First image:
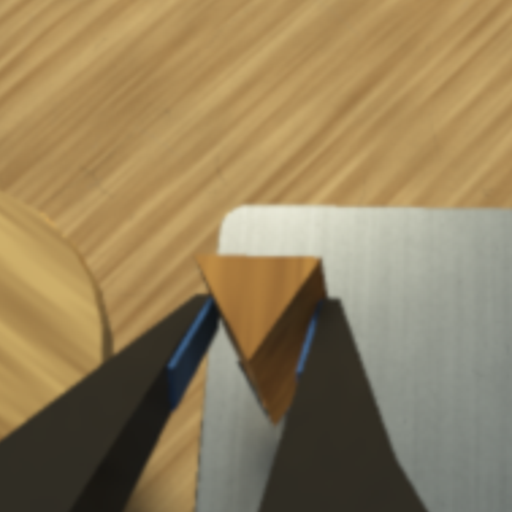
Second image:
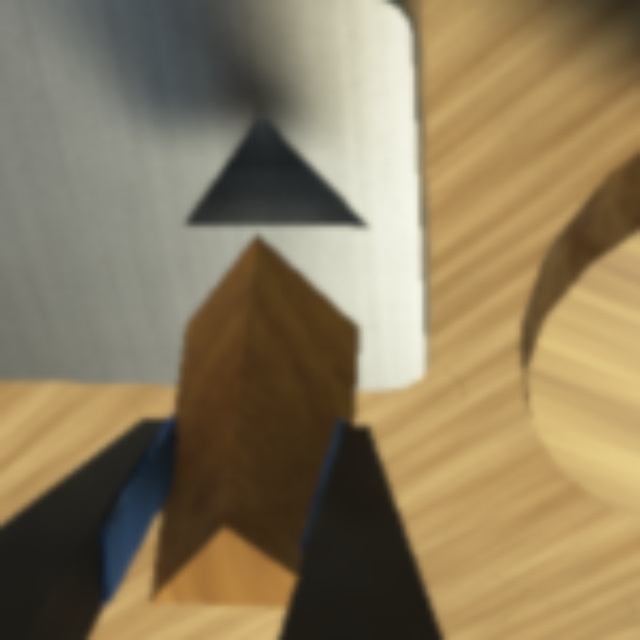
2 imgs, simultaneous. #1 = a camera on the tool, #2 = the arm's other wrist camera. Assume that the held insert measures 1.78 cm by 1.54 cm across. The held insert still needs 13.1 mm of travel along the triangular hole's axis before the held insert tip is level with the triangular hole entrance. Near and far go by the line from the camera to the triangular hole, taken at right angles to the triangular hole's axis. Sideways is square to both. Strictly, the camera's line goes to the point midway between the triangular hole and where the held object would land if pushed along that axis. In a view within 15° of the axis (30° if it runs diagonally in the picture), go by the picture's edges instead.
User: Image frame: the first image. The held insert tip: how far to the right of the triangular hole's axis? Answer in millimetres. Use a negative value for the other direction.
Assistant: -0.5

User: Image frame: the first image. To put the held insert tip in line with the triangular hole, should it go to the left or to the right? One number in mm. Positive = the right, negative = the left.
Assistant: 0.5

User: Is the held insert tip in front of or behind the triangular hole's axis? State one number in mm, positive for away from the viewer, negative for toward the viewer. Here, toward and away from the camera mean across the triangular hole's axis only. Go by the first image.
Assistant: 1.0
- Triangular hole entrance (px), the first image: (291, 394)
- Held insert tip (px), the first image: (278, 366)
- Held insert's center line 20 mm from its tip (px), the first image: (263, 320)
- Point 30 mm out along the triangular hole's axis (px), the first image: (271, 335)
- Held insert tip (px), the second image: (267, 296)
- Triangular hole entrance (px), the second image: (271, 190)
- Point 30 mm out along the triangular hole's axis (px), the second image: (242, 438)
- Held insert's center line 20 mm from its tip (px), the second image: (249, 474)
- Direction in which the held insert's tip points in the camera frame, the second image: [0.02, -0.81, 0.59]
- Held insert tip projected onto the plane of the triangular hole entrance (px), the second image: (279, 194)
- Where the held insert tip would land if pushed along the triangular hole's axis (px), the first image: (287, 390)

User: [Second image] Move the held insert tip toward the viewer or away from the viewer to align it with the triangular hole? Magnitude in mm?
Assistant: 0.6 mm toward
